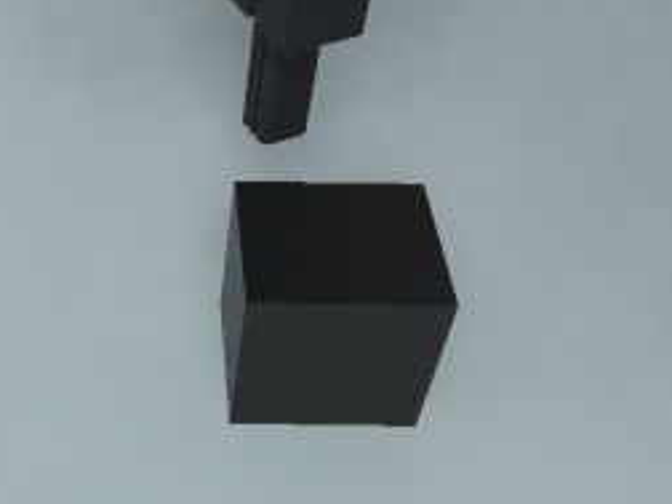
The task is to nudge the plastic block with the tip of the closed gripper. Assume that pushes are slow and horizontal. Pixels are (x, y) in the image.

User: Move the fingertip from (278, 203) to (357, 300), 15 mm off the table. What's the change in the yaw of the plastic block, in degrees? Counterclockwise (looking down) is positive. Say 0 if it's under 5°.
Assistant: -23
